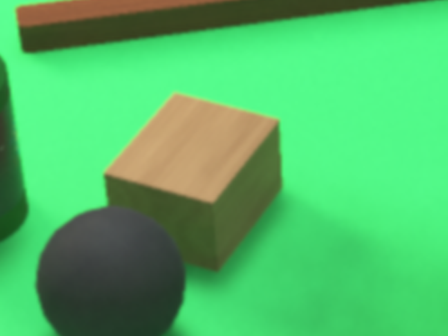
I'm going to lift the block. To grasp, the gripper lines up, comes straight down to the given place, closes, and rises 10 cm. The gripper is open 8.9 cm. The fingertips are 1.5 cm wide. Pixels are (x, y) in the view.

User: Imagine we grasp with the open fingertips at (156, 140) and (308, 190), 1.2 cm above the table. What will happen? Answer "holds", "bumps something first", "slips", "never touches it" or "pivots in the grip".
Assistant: holds
